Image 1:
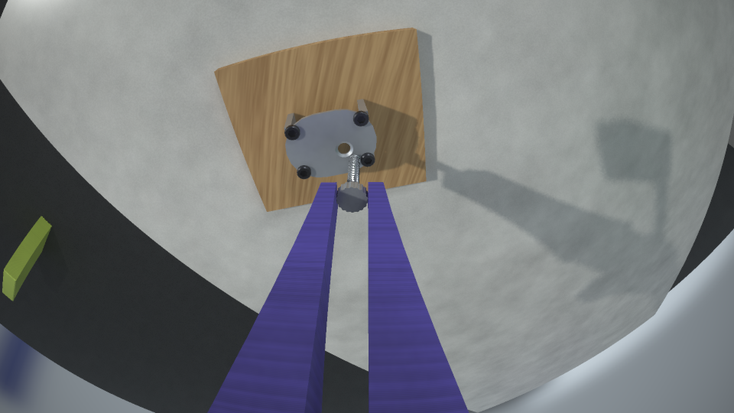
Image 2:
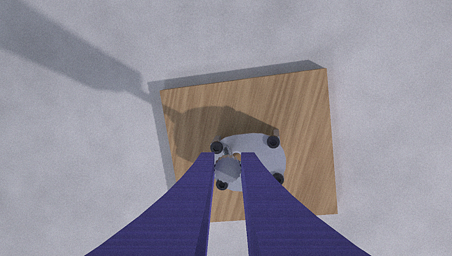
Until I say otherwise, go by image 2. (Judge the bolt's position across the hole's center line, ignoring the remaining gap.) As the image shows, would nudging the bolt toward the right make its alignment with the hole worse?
No
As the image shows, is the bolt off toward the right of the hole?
No
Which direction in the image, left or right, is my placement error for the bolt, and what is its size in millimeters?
Left, 5.7 mm
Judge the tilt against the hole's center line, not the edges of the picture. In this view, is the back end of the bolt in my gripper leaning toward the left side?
No
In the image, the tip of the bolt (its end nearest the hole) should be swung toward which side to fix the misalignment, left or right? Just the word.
right
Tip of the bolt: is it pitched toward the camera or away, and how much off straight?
Away, 3°
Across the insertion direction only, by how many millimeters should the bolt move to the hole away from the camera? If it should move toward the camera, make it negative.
+2.8 mm
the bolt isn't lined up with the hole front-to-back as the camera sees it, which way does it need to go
back, away from the camera
